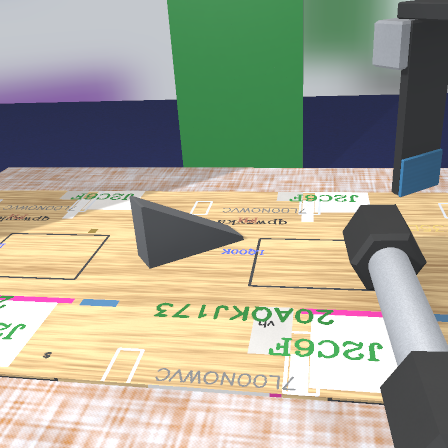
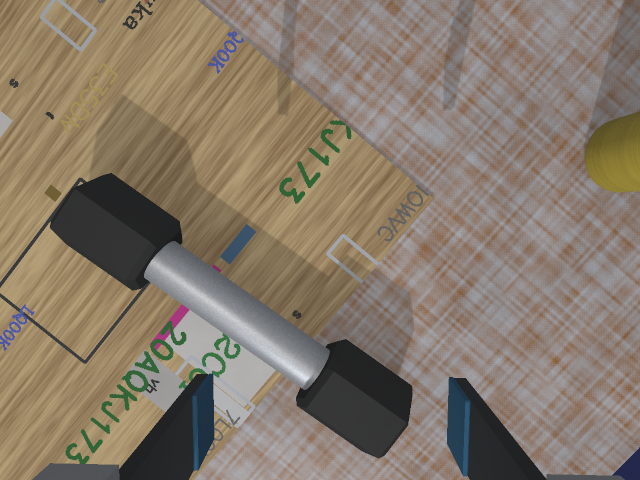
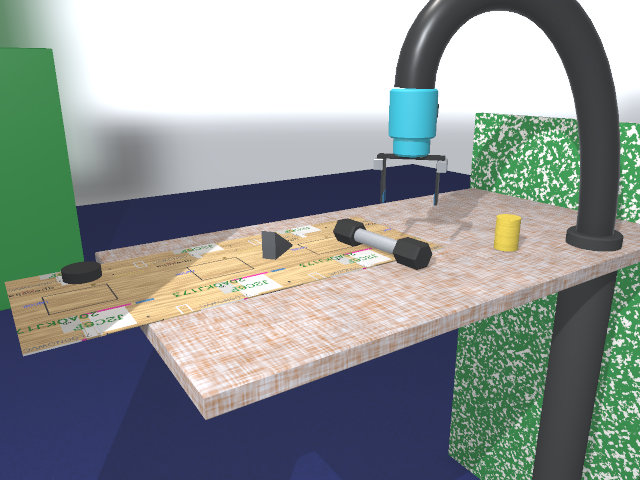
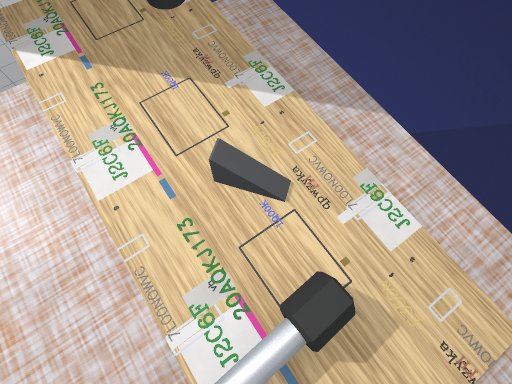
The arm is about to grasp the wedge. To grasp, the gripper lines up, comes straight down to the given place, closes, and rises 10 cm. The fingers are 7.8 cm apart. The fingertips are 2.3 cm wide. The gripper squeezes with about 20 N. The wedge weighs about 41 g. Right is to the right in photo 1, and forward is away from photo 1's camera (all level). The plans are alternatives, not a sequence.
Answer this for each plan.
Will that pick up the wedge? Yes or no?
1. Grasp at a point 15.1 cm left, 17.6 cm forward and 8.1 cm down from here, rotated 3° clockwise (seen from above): Yes
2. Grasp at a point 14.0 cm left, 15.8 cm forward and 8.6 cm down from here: Yes
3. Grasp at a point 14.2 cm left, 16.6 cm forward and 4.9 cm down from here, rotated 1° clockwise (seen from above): No
